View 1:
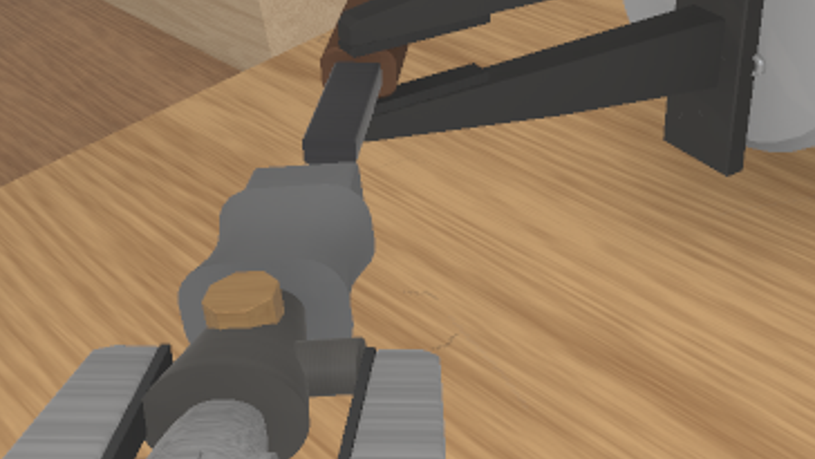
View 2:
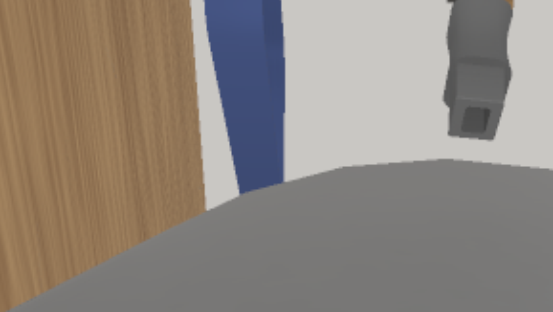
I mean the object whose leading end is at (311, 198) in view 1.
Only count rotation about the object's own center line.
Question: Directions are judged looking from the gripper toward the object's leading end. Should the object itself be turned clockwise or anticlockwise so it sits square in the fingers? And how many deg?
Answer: Clockwise, 5°

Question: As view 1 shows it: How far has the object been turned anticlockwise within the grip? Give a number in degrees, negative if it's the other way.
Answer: +5

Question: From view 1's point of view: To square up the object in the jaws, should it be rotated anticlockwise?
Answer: No

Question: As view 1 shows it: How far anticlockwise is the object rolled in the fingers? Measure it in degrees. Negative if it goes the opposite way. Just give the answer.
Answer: +5
